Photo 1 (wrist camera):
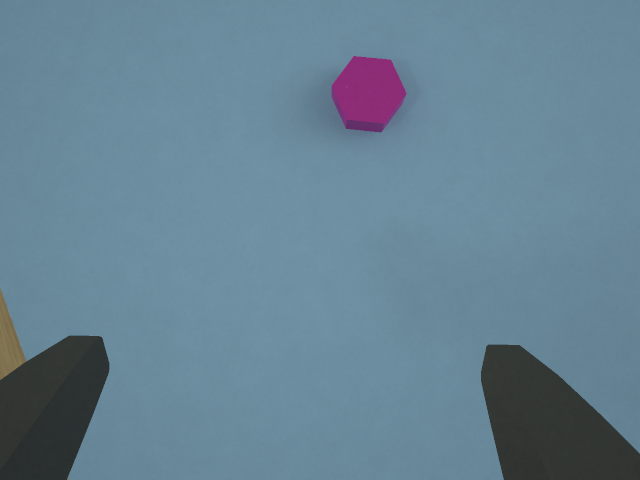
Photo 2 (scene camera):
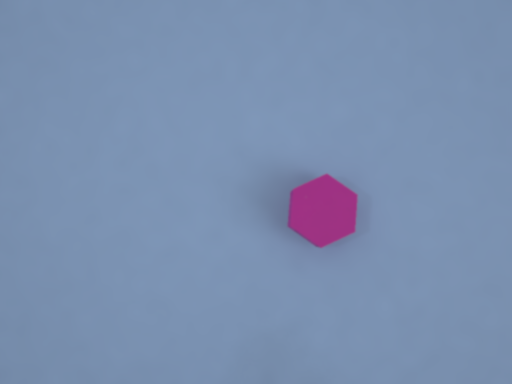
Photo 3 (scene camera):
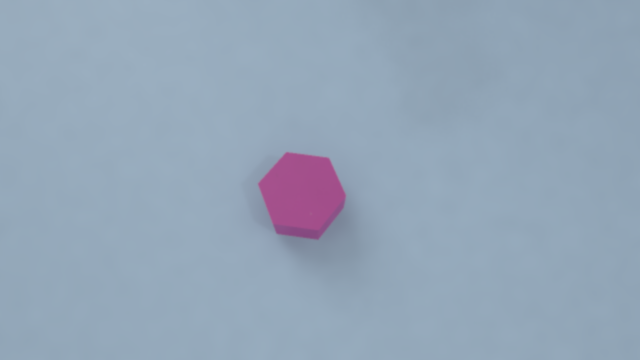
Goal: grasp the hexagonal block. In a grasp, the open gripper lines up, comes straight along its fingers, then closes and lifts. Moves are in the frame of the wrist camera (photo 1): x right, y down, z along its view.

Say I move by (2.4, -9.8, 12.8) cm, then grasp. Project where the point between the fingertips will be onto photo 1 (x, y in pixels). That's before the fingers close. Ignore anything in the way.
(354, 99)

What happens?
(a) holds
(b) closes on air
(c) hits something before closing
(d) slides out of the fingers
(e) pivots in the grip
b

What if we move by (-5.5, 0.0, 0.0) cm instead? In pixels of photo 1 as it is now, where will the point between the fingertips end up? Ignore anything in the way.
(72, 355)

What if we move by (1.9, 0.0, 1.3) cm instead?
(364, 345)

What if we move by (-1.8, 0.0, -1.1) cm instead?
(210, 365)

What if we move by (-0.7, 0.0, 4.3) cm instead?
(279, 327)

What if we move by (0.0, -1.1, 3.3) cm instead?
(298, 295)

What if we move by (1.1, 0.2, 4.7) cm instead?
(334, 330)

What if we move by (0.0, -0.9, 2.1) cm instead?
(296, 309)

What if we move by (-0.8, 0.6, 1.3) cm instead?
(267, 367)
